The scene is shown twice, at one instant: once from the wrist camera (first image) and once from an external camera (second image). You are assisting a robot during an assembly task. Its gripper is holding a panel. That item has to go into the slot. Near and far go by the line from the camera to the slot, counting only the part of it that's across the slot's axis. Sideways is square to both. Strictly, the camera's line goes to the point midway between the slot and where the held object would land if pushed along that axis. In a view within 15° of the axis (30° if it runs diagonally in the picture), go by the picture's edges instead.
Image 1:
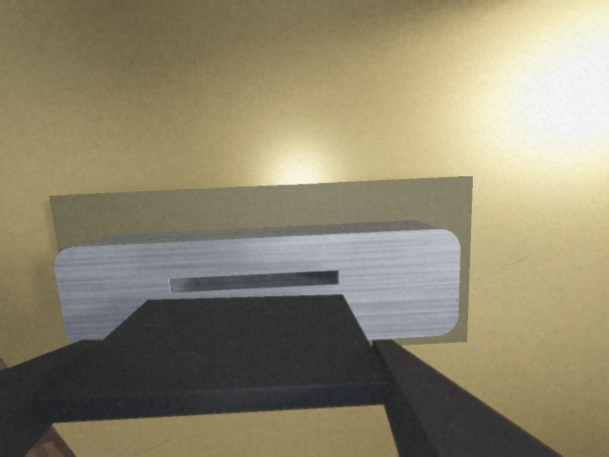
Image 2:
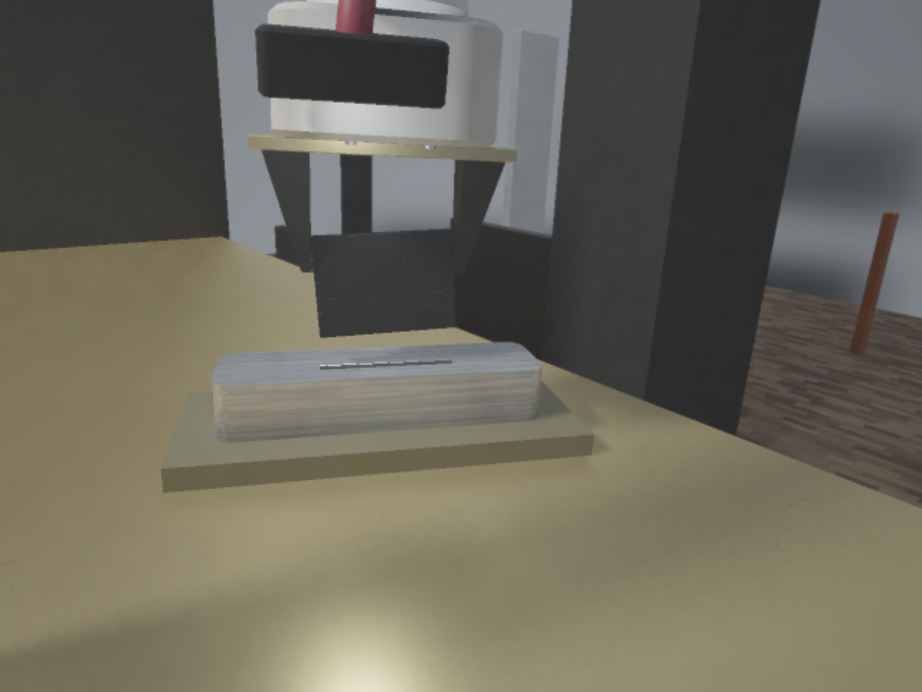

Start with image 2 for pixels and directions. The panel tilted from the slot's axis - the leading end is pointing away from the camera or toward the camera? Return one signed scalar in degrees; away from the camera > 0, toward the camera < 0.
0
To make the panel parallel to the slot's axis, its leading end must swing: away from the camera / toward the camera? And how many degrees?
0°
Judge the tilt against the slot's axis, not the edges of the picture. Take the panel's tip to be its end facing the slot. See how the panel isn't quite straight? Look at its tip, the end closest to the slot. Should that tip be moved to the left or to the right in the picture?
Left
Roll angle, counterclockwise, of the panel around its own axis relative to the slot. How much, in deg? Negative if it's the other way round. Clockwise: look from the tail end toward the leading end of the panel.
-3
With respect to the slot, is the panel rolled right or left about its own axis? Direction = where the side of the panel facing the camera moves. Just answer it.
left
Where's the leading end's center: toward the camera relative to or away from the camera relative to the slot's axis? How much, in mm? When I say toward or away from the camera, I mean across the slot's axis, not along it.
2.4 mm away
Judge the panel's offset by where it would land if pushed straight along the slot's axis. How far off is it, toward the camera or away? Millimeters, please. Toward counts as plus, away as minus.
-2.4 mm
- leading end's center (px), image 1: [247, 303]
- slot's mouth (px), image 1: [254, 281]
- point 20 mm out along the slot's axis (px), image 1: [245, 300]
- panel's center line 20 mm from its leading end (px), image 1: [240, 330]
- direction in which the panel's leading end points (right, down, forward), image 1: [-0.08, -0.15, 0.99]
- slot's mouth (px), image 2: [388, 364]
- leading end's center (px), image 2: [388, 331]
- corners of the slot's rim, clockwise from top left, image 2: [319, 365], [452, 359], [455, 363], [320, 369]
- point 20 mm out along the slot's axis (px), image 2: [389, 326]
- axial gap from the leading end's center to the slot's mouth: 16.9 mm
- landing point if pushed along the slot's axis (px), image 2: [388, 362]
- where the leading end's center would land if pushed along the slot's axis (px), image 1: [254, 287]
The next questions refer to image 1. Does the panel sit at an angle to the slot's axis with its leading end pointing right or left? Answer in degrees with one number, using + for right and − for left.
-3
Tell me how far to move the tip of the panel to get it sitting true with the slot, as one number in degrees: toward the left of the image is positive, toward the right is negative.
-3°
